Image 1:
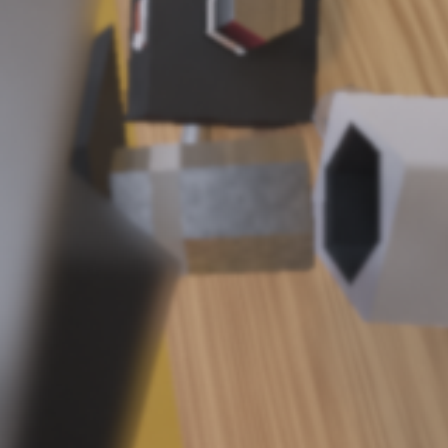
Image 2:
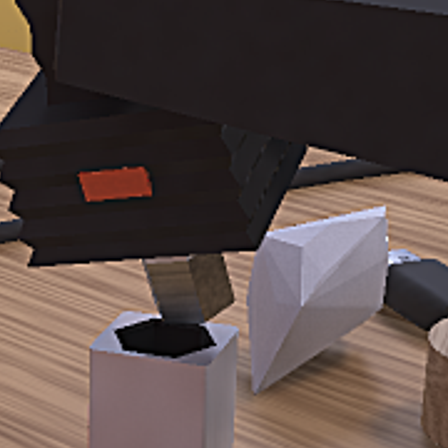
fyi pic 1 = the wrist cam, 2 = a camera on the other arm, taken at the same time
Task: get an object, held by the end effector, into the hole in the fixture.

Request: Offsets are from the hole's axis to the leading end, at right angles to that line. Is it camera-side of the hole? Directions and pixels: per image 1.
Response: Yes.

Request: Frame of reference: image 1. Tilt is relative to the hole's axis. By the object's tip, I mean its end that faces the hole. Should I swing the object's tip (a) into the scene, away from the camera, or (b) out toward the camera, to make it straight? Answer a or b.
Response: a

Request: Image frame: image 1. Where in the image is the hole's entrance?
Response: [350, 202]

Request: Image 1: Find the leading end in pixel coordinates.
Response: [310, 201]

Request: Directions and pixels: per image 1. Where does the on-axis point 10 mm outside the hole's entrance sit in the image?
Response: [250, 197]

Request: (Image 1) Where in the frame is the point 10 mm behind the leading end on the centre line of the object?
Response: [203, 208]

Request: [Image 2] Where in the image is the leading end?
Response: [195, 305]

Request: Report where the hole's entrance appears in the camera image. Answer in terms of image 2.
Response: [164, 337]

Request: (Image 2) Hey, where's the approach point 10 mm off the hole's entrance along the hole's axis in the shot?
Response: [166, 280]

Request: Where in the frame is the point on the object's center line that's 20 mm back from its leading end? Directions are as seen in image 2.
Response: [164, 198]

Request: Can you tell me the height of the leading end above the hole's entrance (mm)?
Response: 5.7

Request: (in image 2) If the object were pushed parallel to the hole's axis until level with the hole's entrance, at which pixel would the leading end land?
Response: [194, 337]

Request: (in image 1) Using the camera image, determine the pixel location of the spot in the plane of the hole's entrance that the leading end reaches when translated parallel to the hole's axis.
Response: [369, 205]

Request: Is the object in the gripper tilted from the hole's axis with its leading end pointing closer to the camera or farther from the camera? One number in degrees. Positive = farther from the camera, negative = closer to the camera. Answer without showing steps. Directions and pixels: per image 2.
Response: +9

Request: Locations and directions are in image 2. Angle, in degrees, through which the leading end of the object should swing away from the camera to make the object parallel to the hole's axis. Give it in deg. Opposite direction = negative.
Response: -9
